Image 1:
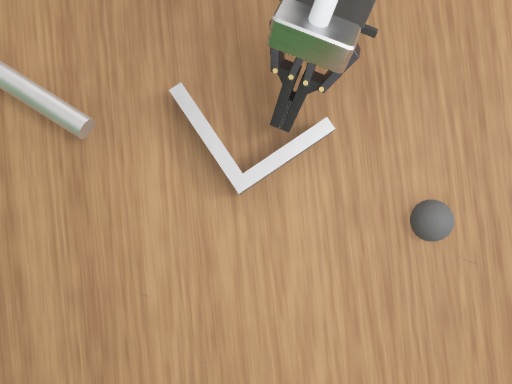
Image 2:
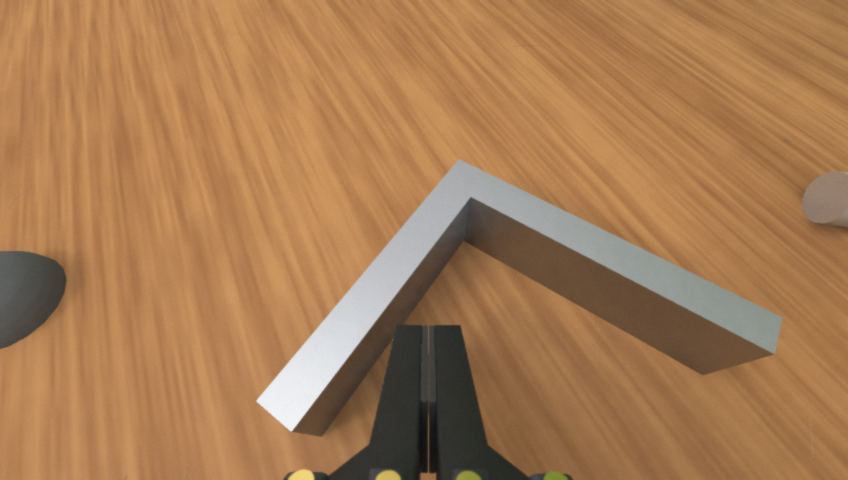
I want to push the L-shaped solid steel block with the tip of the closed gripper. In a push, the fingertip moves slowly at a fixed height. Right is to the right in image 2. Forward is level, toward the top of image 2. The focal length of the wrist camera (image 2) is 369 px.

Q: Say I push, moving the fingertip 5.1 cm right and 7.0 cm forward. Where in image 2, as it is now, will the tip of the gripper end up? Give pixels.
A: [551, 185]

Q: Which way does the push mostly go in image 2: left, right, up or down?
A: up

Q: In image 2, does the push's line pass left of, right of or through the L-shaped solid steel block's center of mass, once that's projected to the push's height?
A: Through it

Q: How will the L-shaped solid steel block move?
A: It slides along with almost no turn.

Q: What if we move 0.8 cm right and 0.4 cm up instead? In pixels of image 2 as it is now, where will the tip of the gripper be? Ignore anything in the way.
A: [452, 353]

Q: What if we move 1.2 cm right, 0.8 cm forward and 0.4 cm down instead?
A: [461, 336]

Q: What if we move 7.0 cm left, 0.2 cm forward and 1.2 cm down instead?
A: [231, 358]
